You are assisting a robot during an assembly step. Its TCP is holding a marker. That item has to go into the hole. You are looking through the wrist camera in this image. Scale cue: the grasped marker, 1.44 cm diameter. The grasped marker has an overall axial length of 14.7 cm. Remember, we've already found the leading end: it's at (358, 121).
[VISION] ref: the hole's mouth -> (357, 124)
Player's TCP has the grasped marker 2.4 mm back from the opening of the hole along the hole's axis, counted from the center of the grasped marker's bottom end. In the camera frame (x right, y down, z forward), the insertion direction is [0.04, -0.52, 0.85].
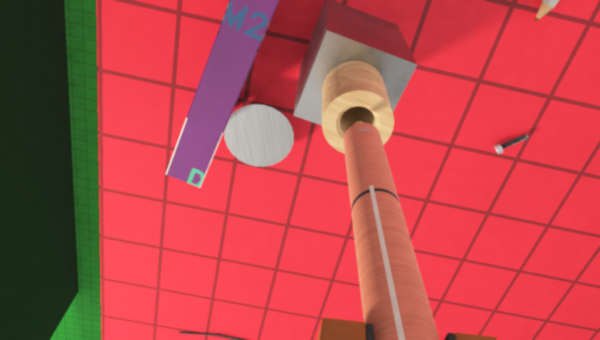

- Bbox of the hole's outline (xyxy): [339, 107, 375, 140]
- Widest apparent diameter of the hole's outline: 36 px
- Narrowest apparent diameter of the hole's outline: 32 px
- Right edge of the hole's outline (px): (375, 121)
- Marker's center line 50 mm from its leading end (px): (369, 179)
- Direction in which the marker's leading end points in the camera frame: [0.03, -0.47, 0.88]
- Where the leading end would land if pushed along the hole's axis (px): (358, 118)
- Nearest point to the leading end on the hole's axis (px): (358, 126)

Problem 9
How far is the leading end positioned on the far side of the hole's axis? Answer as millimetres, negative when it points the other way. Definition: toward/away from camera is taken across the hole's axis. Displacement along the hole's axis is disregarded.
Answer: -2.5

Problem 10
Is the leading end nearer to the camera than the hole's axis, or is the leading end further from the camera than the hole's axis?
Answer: Nearer

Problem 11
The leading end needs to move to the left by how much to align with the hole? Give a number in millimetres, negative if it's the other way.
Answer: 0.4

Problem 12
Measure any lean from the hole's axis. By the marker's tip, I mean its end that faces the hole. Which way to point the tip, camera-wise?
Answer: Toward the camera.
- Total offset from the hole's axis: 2.5 mm
